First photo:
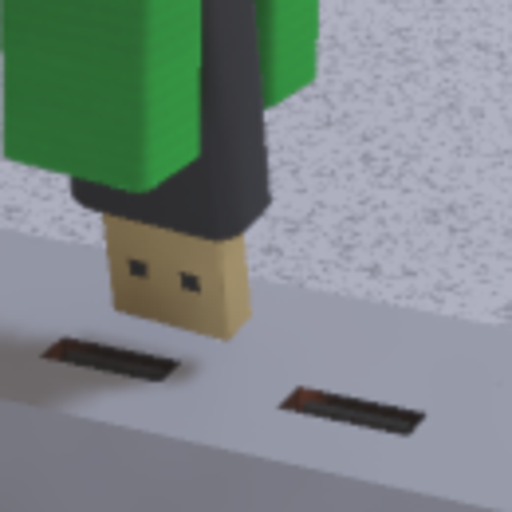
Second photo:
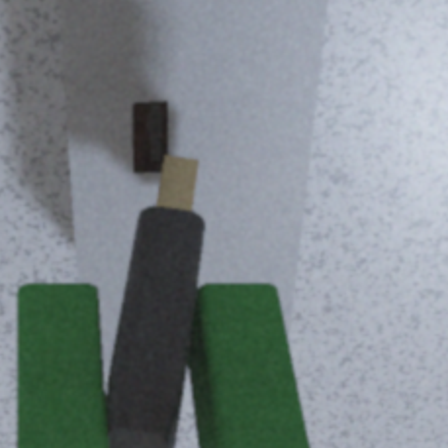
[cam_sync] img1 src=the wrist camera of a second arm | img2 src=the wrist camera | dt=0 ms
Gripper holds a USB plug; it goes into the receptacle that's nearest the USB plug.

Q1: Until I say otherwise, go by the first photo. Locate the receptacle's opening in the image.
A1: (110, 359)

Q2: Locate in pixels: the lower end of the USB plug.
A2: (182, 314)

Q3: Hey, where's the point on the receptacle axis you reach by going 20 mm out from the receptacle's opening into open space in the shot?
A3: (107, 151)

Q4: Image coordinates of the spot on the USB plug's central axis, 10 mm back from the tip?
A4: (172, 221)

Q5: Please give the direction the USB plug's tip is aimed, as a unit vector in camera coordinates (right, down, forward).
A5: [0.09, 0.88, 0.46]

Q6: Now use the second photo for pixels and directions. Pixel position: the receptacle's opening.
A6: (150, 138)

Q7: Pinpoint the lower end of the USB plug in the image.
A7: (177, 189)

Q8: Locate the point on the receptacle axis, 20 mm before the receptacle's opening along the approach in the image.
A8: (163, 246)

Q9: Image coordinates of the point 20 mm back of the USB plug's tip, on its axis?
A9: (159, 302)

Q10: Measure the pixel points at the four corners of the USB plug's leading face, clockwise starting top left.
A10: (164, 153), (199, 158), (190, 224), (157, 219)

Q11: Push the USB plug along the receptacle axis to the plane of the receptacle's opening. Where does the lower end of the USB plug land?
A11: (174, 168)

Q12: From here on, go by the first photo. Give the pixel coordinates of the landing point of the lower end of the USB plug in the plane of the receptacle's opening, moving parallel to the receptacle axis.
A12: (182, 356)

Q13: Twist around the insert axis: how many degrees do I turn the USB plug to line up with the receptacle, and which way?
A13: 5°, counterclockwise

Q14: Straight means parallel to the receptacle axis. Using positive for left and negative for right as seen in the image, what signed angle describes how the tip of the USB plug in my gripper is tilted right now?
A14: -5°

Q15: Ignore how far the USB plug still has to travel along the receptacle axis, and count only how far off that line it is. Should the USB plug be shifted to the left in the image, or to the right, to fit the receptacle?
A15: It should be shifted to the left.

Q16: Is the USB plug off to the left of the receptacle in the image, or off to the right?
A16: It's off to the right.

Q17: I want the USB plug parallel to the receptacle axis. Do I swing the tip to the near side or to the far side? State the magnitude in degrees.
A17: 10 degrees to the near side

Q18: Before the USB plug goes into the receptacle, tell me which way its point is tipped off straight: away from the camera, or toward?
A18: Away
